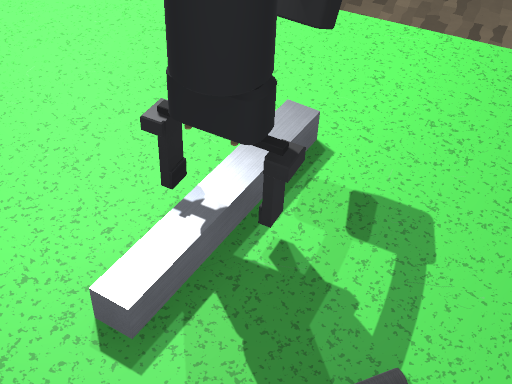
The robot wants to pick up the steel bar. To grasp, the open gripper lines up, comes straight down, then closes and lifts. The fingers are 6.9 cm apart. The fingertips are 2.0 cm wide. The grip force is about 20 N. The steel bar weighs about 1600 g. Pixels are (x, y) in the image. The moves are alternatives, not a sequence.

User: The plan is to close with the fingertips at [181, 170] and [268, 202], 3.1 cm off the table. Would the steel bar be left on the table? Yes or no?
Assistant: Yes

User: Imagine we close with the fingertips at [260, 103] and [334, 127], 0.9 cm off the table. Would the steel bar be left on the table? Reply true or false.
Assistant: true
